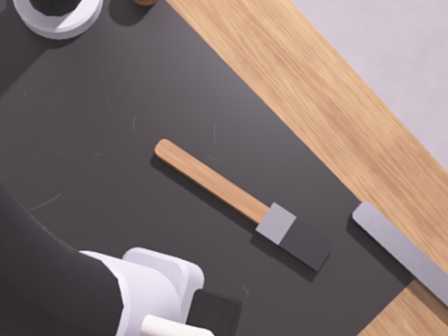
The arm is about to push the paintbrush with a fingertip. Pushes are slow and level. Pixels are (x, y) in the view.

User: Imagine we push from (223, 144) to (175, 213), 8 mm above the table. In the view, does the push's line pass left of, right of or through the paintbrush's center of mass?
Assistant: Left of it

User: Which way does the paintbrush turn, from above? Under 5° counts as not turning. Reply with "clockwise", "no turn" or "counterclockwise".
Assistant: counterclockwise
